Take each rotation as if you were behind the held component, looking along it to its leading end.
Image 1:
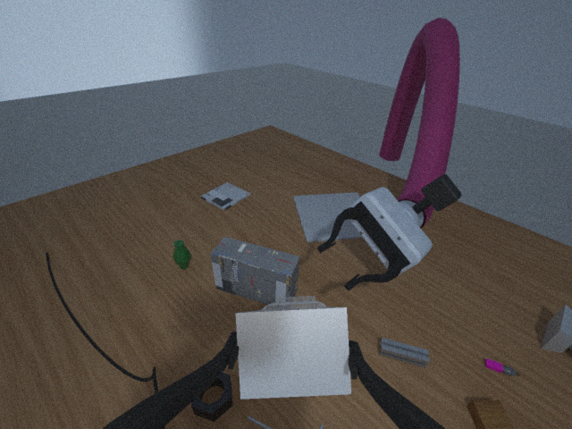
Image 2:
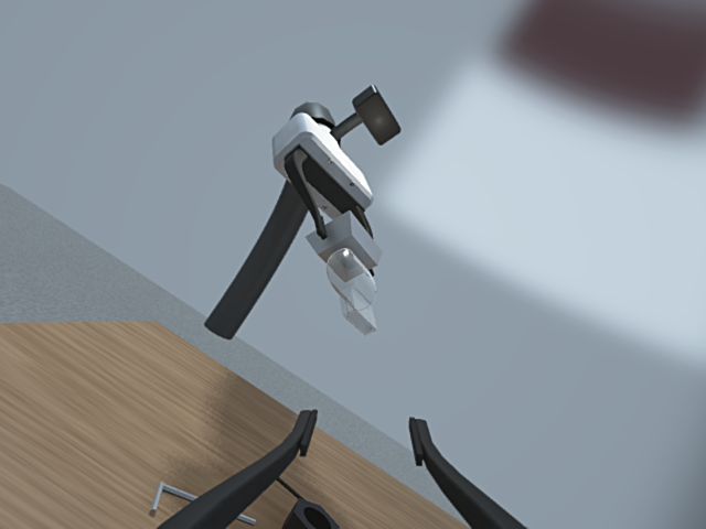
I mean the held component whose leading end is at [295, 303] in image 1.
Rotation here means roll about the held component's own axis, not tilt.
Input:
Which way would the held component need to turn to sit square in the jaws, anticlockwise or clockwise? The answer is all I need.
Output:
clockwise
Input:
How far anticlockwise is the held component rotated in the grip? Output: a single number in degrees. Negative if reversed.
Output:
7
